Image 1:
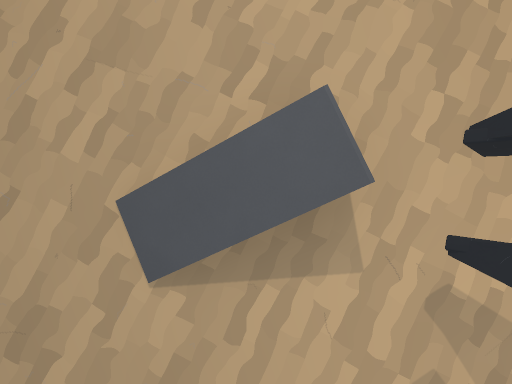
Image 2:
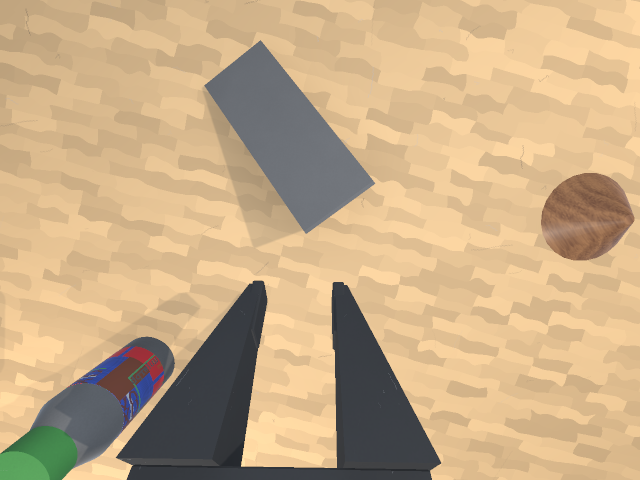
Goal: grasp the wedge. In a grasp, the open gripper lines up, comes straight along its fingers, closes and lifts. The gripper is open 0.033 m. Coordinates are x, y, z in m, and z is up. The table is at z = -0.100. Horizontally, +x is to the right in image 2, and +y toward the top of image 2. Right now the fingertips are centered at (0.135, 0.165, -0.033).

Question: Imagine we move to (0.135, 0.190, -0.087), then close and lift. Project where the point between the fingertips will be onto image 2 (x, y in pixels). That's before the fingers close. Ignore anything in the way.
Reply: (305, 230)

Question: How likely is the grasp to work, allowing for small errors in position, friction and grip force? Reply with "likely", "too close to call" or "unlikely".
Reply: unlikely
